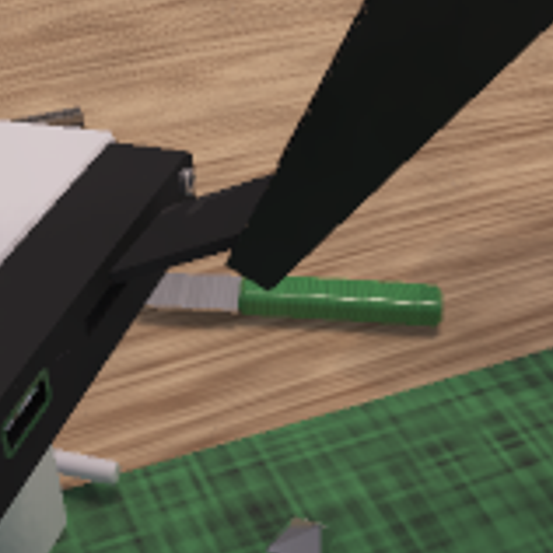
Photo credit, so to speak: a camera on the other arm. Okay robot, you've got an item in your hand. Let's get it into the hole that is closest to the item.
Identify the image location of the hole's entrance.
(118, 285)
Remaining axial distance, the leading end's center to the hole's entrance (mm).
3.1 mm
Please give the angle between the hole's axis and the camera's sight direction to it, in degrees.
68
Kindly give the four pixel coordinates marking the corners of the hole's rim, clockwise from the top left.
(146, 235), (148, 254), (87, 340), (84, 320)
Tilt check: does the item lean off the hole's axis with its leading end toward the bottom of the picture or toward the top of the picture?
down
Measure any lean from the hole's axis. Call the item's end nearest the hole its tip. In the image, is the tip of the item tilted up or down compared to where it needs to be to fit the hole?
down
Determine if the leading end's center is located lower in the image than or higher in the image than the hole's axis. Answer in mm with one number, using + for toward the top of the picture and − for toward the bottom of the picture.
7.4
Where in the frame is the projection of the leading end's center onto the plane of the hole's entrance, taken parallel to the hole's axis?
(122, 241)
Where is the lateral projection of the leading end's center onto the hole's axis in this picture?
(134, 288)
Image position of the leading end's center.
(139, 244)
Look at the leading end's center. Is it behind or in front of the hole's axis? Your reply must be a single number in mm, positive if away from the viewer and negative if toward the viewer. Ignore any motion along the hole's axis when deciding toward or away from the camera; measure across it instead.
-1.5
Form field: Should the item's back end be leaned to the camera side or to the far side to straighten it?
The back end should be leaned 15° to the far side.
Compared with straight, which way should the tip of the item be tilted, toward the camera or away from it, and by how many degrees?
Toward the camera, 15°
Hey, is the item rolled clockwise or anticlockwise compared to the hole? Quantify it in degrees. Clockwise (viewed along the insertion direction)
5° clockwise
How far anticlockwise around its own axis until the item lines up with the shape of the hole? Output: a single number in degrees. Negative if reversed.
5
